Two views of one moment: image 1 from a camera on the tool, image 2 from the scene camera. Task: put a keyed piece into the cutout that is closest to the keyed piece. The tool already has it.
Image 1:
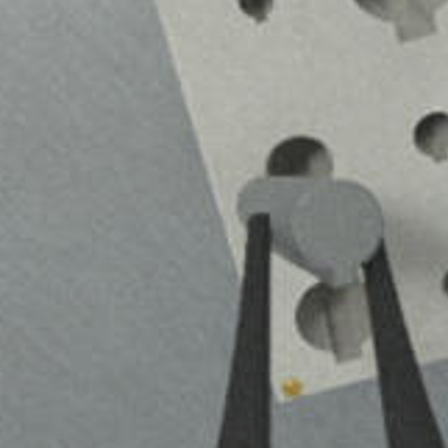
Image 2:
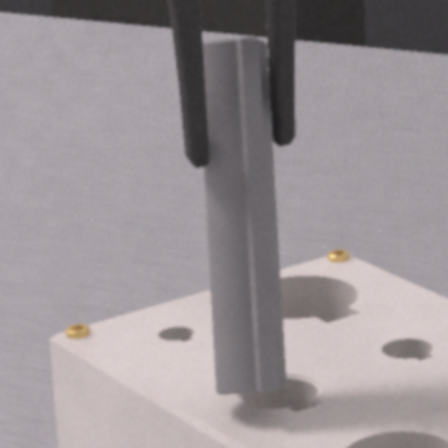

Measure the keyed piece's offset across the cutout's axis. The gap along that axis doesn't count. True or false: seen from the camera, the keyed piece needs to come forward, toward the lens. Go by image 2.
False

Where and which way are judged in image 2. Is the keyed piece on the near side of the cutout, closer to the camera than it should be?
Yes

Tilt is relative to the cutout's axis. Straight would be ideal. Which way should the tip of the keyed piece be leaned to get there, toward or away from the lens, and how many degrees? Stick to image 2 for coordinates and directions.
Away from the lens, 22°

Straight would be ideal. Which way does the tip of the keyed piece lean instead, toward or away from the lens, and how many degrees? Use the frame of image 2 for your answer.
Toward the lens, 22°

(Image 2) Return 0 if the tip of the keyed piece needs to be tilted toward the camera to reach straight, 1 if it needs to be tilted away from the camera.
1

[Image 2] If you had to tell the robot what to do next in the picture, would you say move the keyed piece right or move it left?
I'd say move it right.
